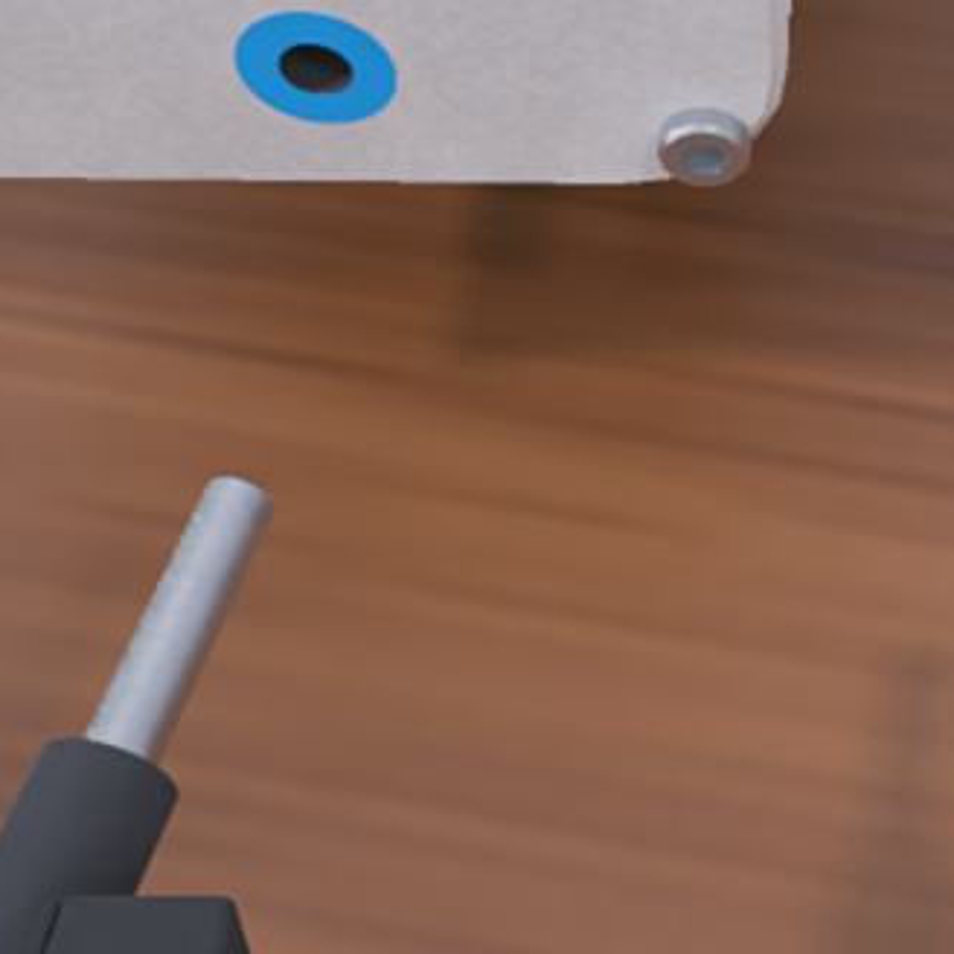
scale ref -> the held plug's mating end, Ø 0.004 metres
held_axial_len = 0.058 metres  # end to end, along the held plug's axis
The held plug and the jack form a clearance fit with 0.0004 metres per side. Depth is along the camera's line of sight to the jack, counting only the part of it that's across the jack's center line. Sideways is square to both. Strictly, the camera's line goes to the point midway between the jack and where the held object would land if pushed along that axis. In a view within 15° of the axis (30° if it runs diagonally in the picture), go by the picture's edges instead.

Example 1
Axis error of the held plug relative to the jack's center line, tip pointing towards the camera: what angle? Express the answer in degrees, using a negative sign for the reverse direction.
-0.8
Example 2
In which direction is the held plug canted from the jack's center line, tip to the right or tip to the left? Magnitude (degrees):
10.9 degrees right
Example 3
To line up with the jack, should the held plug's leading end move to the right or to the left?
left
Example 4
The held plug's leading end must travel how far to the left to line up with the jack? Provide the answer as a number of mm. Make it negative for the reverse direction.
1.3
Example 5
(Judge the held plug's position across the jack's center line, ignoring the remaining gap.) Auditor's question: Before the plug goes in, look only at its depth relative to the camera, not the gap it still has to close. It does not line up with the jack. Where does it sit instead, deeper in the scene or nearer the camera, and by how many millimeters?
Deeper in the scene, 3.6 mm
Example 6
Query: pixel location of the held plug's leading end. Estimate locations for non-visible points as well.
(244, 491)
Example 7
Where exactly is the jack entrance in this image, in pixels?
(316, 69)
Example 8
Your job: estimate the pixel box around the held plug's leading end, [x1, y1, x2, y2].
[220, 476, 268, 506]
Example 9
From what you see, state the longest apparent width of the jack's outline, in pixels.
78
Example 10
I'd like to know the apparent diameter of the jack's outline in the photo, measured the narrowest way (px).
50
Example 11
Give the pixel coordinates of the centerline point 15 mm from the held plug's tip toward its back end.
(134, 723)
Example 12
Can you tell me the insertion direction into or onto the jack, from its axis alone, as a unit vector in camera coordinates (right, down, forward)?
[0.00, -0.80, 0.60]
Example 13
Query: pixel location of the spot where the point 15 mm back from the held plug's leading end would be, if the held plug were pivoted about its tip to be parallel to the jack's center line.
(189, 738)
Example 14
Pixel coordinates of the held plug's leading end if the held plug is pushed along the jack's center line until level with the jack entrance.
(328, 110)
